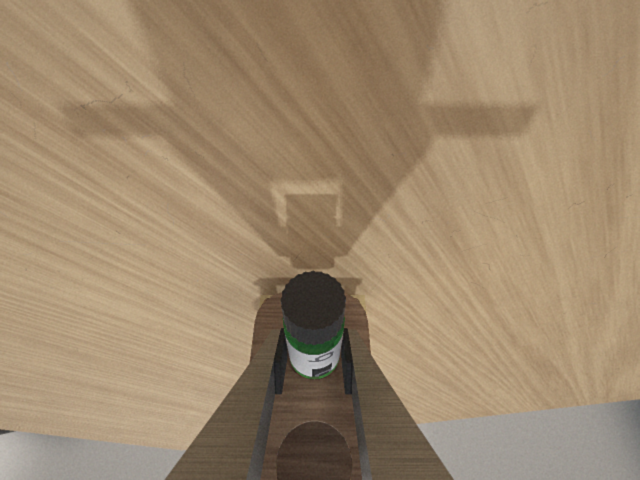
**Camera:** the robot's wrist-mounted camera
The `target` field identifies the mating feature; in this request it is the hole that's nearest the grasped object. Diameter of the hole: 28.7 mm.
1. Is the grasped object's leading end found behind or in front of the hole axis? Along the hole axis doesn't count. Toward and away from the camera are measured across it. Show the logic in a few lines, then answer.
Leading end at (314, 354), hole at (315, 346)
Gap along the axis ≈ 10.2 mm
Pushed straight in, it lands at (314, 362)
Its miss has a component of 15.9 px toward the viewer
Scale that way ≈ 2.23 px/mm
Offset = 15.9 / 2.23 = 7.1 mm
So: in front

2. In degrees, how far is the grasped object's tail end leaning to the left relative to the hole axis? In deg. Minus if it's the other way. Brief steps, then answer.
Leading end at (314, 354)
50 mm back along its center line: (313, 299)
If it were straight, that would be at (312, 298)
The difference has a component of 0.9 px to the right
At about 3.33 px/mm, that's 0.9 / 3.33 = 0.3 mm
Its tail end leans asin(0.3 / 50) = 0° that way
So: 0
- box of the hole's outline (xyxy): [283, 317, 346, 379]
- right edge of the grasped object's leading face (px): (334, 354)
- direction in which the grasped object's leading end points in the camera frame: [-0.01, 0.60, 0.80]
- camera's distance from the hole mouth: 16.3 cm
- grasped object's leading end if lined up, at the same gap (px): (314, 338)
